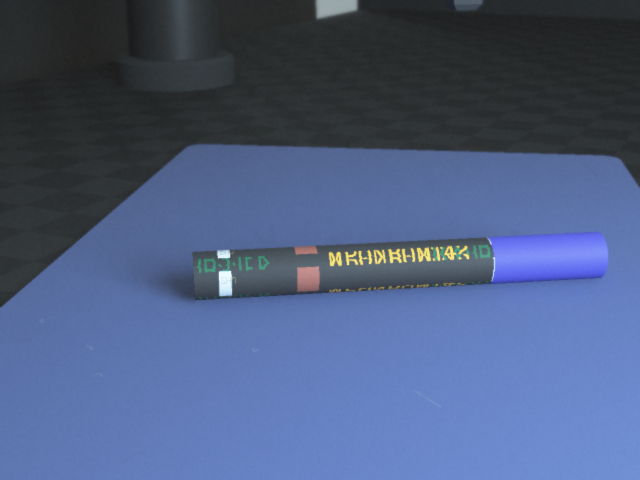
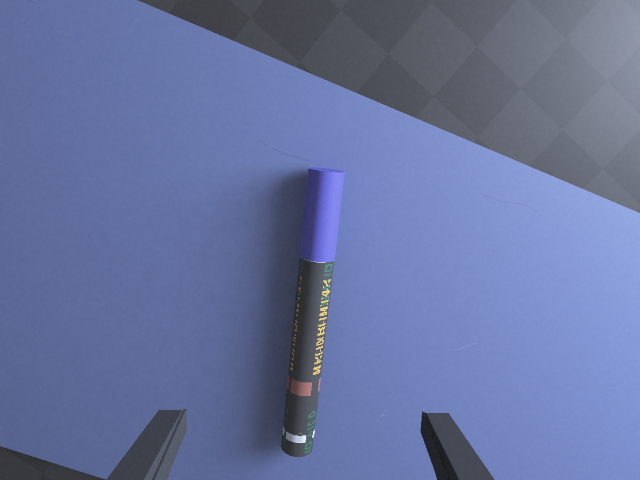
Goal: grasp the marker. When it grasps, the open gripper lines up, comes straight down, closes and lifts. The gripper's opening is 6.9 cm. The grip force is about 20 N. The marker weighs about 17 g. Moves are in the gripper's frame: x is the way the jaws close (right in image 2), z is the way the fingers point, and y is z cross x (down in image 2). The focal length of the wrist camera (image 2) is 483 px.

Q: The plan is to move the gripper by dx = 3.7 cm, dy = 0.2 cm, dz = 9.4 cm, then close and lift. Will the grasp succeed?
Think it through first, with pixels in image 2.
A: Open fingertips: [311, 308] and [452, 310]
Their height above the table: 0.2 cm
Way in: a finger hits the marker at [310, 322].
Answer: No
